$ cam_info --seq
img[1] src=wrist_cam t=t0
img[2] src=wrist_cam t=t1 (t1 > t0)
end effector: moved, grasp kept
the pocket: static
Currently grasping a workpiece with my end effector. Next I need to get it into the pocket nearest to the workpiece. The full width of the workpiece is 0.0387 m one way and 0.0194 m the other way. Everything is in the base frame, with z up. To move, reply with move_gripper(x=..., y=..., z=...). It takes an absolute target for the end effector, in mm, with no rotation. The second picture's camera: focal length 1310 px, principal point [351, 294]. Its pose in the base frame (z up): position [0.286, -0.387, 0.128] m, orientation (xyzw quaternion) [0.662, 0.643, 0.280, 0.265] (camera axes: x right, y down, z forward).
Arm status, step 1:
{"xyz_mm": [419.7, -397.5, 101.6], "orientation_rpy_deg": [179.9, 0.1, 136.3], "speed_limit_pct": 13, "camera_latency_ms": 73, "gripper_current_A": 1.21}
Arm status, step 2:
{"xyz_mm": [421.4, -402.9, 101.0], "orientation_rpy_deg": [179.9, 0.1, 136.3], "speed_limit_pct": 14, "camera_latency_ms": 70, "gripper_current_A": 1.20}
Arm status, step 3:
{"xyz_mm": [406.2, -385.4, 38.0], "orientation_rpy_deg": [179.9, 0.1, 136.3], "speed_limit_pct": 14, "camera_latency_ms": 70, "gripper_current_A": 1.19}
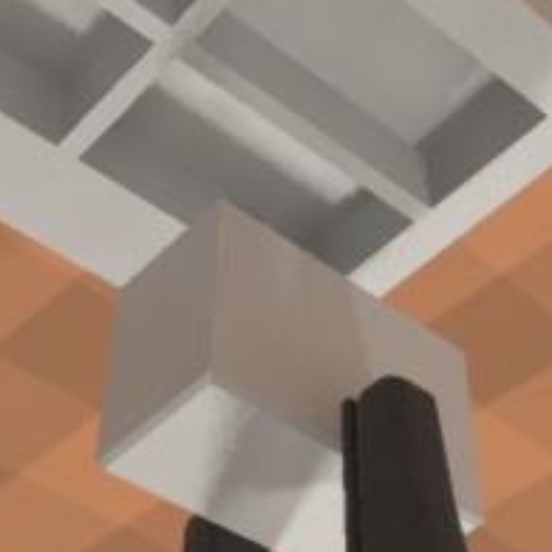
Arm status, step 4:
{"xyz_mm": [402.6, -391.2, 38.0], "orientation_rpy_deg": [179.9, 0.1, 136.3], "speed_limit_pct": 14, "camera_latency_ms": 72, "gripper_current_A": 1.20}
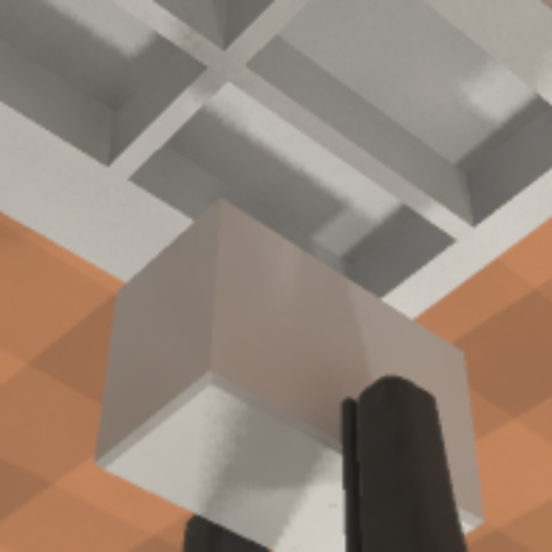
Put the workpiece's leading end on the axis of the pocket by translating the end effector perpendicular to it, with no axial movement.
move_gripper(x=402.7, y=-391.0, z=38.0)
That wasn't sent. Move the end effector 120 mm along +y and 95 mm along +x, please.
move_gripper(x=497.6, y=-271.2, z=38.0)
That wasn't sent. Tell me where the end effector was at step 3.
[406.2, -385.4, 38.0]
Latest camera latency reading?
72 ms
